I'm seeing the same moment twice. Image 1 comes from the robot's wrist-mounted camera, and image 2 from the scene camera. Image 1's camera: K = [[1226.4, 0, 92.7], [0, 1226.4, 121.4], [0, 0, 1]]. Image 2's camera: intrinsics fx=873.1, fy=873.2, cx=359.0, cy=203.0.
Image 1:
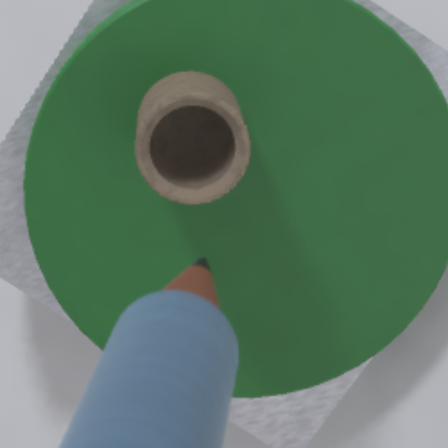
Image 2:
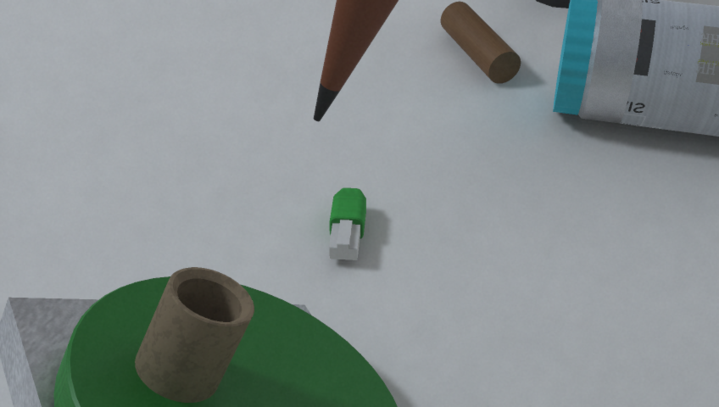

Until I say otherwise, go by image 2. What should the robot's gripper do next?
Swing the gripped object's rear end 3° right and 7° away from the camera, pivoting on its leading end. Move the gripped object 5.5 mm left and 2.0 mm away from the camera. Then push it straight in.
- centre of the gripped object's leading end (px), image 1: x=202, y=262
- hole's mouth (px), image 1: x=192, y=149
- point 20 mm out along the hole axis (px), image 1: x=195, y=171
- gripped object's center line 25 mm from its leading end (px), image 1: x=186, y=312
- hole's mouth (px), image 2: x=212, y=294
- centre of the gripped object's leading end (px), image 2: x=316, y=119
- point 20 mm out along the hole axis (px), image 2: x=238, y=238
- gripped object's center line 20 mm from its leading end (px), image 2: x=344, y=50
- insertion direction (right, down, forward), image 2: [-0.42, 0.81, 0.41]
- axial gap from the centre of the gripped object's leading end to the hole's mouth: 61.5 mm
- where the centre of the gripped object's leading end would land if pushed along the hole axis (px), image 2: x=228, y=306
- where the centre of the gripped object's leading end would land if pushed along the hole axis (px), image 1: x=192, y=174
